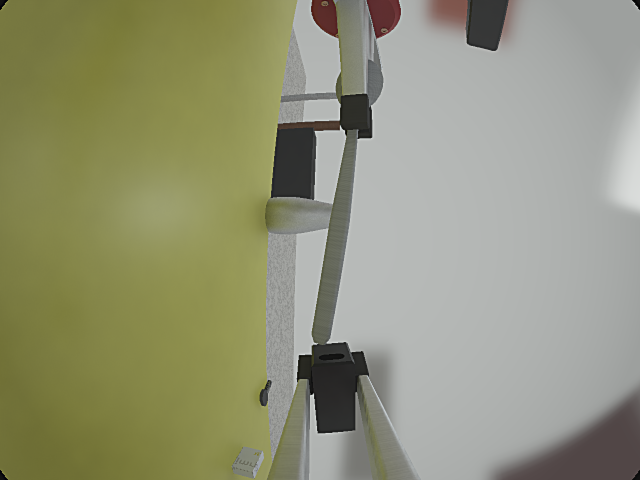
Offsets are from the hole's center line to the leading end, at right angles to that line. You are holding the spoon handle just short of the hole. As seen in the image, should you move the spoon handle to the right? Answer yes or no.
Yes
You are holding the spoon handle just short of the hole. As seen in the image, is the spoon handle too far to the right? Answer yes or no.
No
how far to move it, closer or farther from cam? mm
closer, 6.6 mm
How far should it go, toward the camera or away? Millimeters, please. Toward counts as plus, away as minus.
+6.6 mm
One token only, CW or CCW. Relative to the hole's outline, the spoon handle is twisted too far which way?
CW
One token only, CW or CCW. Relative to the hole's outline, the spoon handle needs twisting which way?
CCW
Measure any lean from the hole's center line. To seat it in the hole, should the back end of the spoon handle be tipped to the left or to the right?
left
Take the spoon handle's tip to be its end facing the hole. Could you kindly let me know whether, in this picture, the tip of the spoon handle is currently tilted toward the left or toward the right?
The tip is tilted toward the left.
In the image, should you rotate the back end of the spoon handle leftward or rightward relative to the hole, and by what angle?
Leftward, 12°
